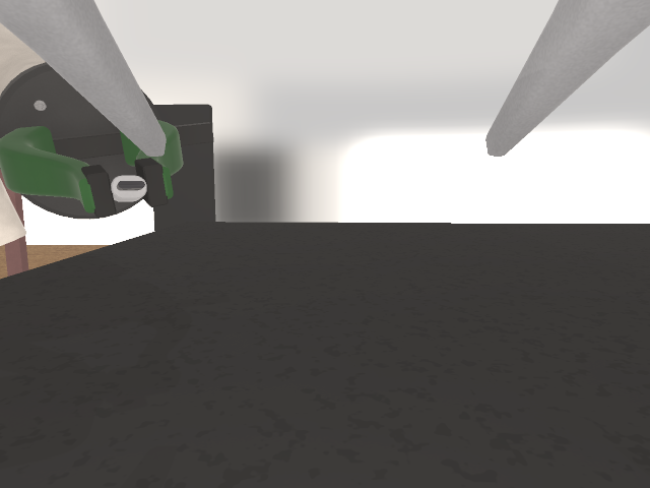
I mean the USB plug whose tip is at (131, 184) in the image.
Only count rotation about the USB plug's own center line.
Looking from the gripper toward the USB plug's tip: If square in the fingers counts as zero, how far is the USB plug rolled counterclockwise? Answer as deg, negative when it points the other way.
10

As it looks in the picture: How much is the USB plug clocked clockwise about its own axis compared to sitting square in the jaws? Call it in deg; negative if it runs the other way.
10

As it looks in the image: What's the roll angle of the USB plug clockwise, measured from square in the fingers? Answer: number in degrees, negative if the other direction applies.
10

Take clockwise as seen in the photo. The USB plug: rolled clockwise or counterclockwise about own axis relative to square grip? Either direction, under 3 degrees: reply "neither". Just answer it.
Clockwise
